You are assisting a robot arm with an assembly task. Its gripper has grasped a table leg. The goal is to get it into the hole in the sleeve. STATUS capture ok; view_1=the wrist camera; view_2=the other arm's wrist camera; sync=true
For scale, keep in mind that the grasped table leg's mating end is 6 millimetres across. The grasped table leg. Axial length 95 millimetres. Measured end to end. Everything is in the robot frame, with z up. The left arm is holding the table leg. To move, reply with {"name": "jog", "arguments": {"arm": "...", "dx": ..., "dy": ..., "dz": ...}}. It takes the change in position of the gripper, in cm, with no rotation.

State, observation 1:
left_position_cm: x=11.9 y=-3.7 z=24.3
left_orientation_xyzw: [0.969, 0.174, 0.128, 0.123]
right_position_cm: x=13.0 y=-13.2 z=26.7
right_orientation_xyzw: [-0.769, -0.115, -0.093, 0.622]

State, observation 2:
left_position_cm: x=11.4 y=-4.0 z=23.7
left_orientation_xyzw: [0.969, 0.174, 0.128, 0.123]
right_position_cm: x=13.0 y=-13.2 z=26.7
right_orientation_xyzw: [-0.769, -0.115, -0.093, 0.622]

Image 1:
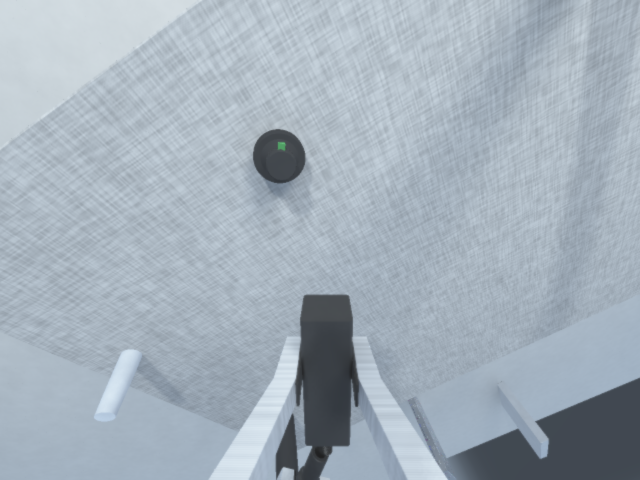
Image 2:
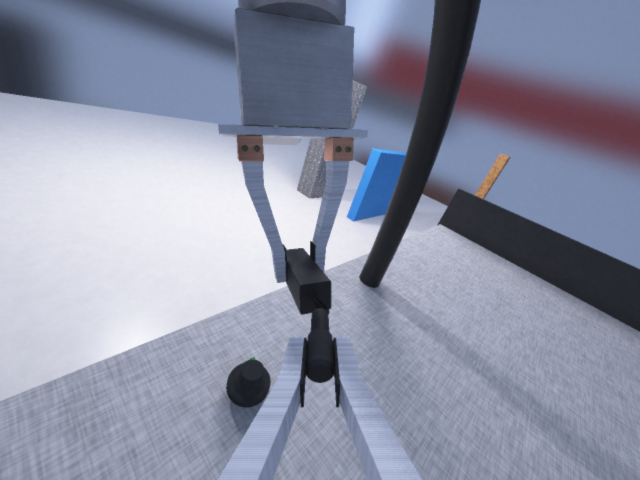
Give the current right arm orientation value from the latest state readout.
[-0.769, -0.115, -0.093, 0.622]
